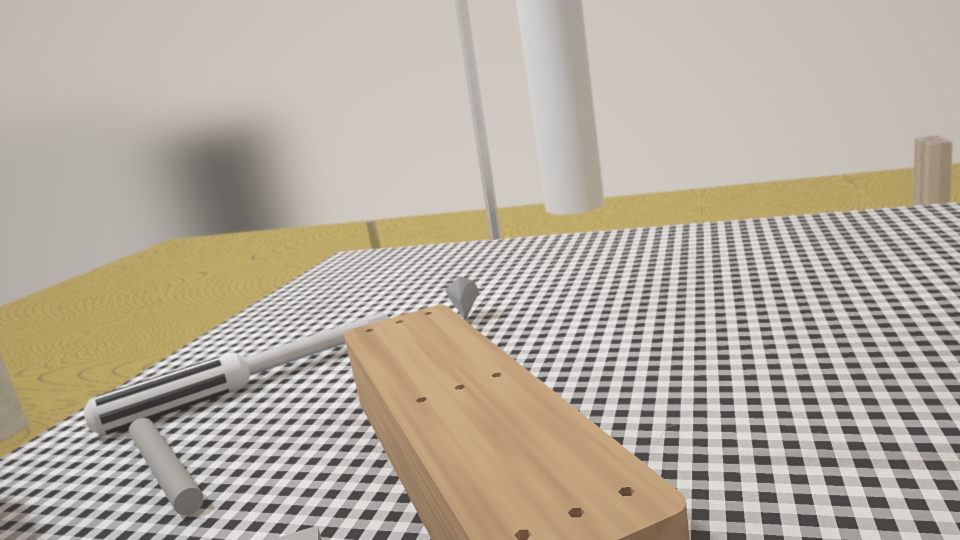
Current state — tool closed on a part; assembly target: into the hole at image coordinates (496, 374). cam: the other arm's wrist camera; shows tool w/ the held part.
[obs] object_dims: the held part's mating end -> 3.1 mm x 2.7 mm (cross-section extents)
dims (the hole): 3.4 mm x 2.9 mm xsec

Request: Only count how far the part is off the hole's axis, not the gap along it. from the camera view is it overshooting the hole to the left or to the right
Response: to the right
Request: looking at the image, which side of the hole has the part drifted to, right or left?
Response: right
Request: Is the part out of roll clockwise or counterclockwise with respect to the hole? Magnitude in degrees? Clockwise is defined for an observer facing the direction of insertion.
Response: Hard to tell from this view: probably between 3 degrees counterclockwise and 45 degrees counterclockwise. I'd look again from closer, or from another side.
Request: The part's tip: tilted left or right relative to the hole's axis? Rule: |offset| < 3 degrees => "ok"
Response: ok
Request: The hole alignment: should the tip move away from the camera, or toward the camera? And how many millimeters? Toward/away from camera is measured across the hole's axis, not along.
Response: Away, 0.3 mm
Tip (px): (495, 238)
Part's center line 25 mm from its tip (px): (482, 147)
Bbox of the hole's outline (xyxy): [491, 372, 502, 377]
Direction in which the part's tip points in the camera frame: [0.15, 0.95, 0.28]
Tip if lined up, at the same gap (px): (474, 242)
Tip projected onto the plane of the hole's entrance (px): (517, 372)
